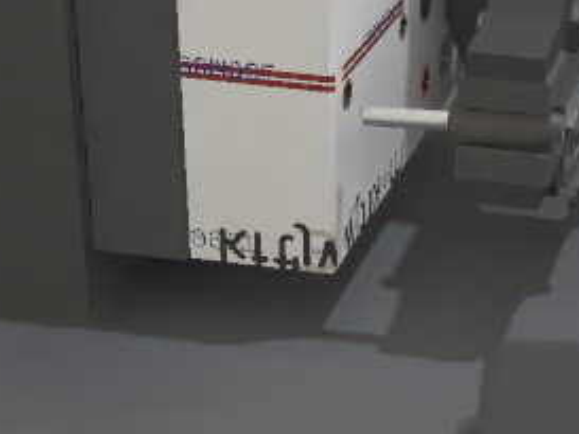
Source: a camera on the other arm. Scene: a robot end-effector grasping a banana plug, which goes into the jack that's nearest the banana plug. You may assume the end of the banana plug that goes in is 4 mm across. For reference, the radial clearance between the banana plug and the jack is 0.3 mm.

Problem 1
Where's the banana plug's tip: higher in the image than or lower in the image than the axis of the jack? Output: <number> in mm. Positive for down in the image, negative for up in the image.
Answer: 4.0
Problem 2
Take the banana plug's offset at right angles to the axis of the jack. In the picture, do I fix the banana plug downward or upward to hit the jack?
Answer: Fix it upward in the picture.
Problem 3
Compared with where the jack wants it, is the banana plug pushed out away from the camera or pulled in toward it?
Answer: Pulled in
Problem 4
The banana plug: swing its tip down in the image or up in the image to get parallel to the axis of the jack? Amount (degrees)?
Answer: 2° up
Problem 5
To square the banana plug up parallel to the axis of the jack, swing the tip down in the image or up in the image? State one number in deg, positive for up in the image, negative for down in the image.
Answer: 2
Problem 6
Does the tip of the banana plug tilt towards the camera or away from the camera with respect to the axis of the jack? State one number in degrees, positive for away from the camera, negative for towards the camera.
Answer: -2
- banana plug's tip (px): (361, 115)
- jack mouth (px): (347, 93)
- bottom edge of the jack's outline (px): (346, 105)
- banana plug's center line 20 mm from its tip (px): (462, 122)
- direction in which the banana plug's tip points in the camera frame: [-1.00, -0.06, 0.06]
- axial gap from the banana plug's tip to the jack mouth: 4.1 mm
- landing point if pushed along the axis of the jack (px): (341, 113)
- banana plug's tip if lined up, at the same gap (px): (367, 96)
